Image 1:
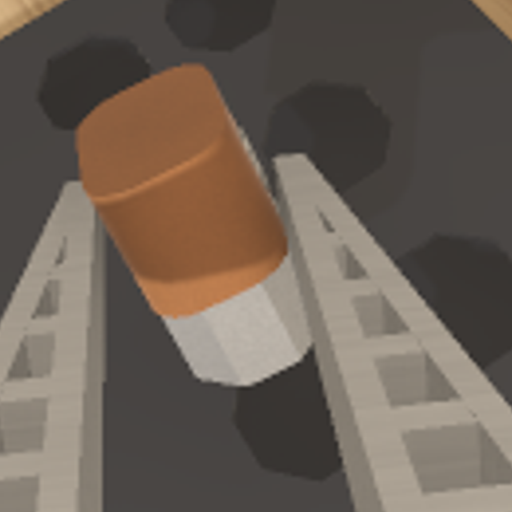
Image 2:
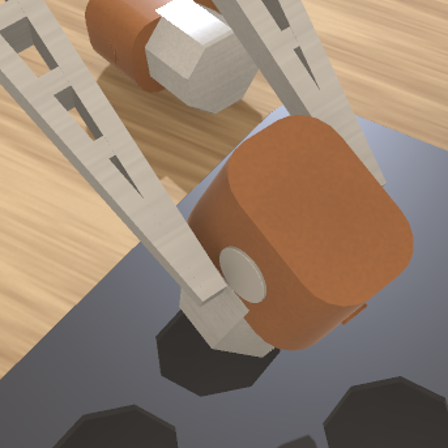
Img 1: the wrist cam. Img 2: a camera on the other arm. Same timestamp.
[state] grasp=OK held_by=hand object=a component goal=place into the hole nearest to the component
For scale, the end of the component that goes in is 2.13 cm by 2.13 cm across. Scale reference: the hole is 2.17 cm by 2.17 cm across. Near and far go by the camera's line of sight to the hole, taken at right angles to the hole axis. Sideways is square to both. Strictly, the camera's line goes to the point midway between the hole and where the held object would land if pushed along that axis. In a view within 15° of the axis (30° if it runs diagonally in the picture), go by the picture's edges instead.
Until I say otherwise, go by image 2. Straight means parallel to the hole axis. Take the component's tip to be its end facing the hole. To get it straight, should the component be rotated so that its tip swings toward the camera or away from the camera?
Toward the camera
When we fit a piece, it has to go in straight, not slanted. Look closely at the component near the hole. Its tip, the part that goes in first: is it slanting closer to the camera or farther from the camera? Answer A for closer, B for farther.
B
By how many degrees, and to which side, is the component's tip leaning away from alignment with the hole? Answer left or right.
21.0 degrees, left
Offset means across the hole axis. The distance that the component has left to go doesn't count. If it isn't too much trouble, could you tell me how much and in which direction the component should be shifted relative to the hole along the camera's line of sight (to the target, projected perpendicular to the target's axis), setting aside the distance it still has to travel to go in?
3.9 mm away from the camera
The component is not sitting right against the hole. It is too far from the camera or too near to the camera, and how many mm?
Too near to the camera, by 3.9 mm.
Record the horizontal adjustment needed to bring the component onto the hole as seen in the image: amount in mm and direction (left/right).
5.3 mm left
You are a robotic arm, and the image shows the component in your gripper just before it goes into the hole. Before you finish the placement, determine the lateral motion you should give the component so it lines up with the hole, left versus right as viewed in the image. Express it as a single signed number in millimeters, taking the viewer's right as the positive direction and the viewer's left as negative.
-5.3 mm
